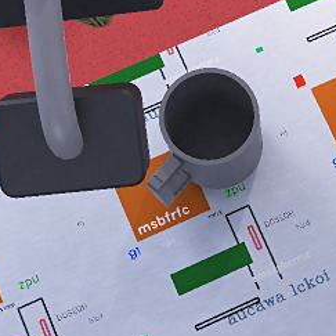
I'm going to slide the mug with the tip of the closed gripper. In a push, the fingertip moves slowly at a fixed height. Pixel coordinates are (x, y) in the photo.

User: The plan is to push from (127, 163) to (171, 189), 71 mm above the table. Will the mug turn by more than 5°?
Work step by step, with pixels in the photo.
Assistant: In the photo, it goes mostly right.
The center of mass is at (208, 140). Projected to the push's height, it's at (204, 128).
The push's line passes below the center of mass.
Pushing right, below the center of mass, turns it counterclockwise.
Answer: Yes
